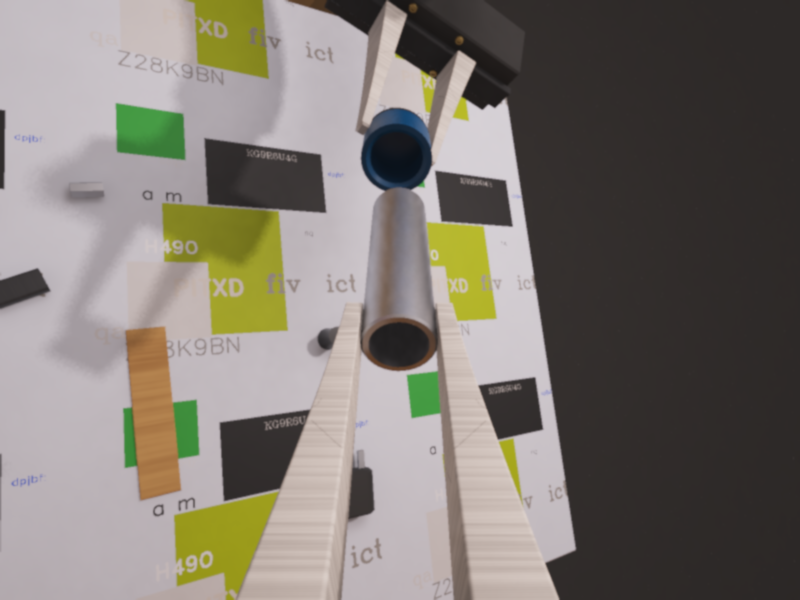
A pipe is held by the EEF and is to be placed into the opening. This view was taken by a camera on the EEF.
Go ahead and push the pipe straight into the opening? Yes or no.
Yes. It's lined up and straight, so slide it straight in.
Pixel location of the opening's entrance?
(396,159)
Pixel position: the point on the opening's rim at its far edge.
(396,184)
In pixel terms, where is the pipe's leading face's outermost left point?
(372,211)
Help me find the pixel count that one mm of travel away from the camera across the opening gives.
1.9
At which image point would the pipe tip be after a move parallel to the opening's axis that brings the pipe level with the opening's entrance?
(399,157)
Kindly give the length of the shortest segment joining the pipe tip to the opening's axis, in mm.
2.0
